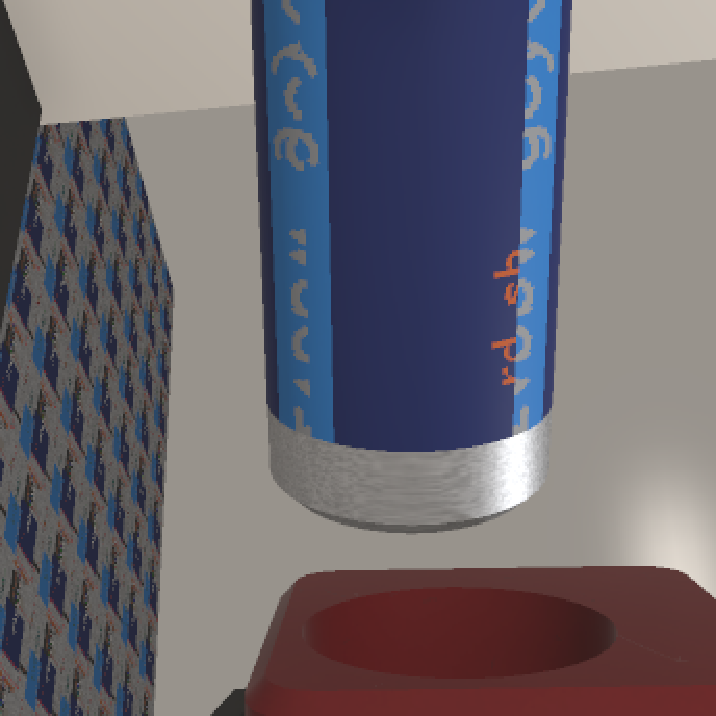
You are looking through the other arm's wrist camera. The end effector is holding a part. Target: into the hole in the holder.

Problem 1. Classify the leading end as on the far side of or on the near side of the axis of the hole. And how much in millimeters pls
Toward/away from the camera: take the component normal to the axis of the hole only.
0 mm

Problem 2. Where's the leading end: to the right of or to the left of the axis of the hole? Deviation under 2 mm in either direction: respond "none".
Left

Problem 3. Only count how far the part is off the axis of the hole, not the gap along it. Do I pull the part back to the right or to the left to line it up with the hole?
right

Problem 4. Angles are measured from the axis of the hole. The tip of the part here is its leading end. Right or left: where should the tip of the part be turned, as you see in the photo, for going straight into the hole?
right

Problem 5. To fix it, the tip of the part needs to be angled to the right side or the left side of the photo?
It needs to be angled to the right side.

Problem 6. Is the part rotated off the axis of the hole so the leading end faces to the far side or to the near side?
Far side

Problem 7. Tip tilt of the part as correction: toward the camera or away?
As correction, the tip should be tilted 17° toward the camera.
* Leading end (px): (408, 476)
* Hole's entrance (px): (457, 626)
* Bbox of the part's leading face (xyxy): [288, 430, 529, 532]
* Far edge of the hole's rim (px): (453, 587)
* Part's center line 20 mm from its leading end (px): (409, 306)
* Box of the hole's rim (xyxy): [301, 587, 616, 678]
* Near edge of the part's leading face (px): (405, 533)
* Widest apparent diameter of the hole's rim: 315 px
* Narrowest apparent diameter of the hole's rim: 91 px
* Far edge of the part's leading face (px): (410, 429)
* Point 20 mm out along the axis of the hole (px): (454, 450)
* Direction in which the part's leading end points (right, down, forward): [0.01, 0.95, 0.32]
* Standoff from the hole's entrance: 17 mm
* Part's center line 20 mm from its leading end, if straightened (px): (405, 299)
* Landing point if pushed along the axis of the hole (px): (411, 626)
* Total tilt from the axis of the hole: 17°
